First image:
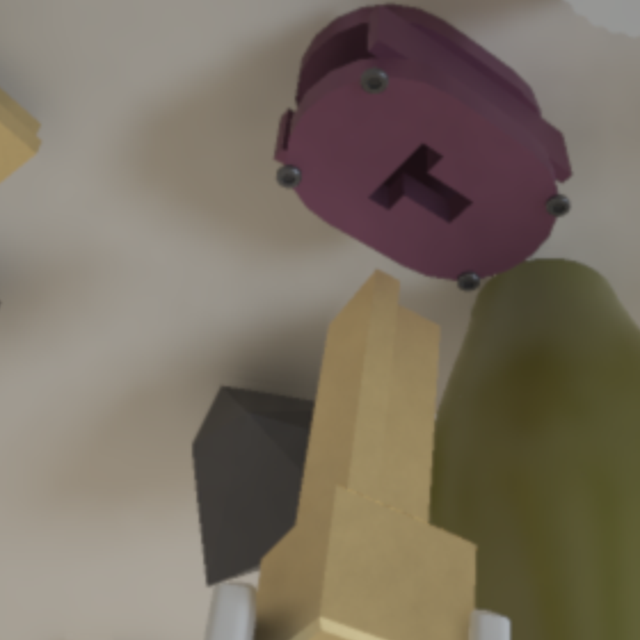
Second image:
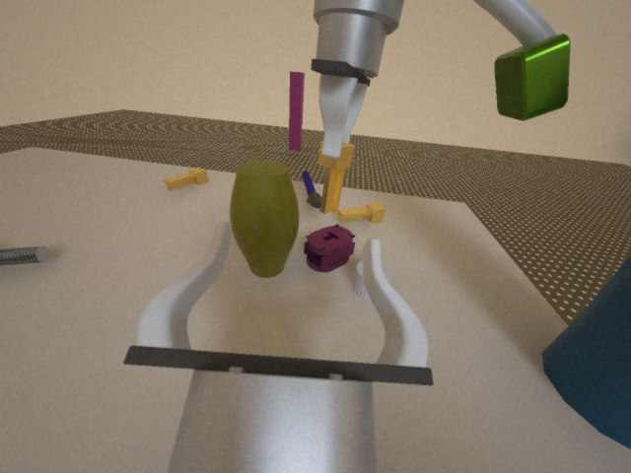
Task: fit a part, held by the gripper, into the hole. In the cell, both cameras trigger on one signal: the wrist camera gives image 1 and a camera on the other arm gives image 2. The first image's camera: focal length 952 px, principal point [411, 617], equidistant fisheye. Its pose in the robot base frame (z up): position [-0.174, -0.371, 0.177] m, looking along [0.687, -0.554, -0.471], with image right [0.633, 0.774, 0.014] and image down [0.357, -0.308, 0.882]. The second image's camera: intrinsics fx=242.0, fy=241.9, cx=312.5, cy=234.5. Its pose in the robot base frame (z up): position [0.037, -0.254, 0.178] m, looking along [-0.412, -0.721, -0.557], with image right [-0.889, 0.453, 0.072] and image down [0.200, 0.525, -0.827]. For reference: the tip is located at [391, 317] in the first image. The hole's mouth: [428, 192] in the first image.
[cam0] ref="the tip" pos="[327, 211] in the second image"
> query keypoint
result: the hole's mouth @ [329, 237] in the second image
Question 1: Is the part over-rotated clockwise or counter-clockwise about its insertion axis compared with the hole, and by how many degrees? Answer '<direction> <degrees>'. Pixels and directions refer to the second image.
counter-clockwise 5.4
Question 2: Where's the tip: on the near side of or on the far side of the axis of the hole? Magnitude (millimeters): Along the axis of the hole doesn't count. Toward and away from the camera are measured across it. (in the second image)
8 mm to the far side
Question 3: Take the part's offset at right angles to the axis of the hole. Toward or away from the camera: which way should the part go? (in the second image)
Toward the camera
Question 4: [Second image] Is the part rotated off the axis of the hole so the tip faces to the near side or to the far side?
near side
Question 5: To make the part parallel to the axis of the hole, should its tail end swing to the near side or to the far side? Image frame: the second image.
near side
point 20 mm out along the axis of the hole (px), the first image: [431, 260]
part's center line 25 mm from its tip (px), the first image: [379, 426]
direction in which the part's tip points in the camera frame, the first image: [0.06, -0.87, 0.49]
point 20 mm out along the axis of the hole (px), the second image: [331, 221]
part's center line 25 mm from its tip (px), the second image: [330, 188]
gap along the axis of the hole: 27 mm
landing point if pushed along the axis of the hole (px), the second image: [324, 232]
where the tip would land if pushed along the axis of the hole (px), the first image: [391, 220]
